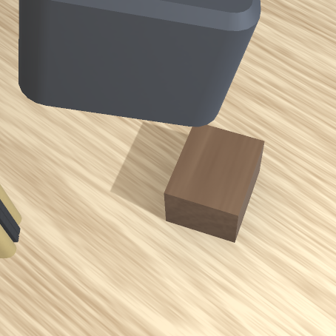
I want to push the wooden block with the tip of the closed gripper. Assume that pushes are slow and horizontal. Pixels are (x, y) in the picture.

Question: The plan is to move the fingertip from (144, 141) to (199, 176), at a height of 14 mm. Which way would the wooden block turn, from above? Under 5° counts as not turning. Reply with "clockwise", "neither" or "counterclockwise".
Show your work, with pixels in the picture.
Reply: In the picture, it goes mostly right.
The center of mass is at (214, 181).
The push's line passes through the center of mass.
Pushing right, through the center of mass, slides it with almost no turn.
Answer: neither
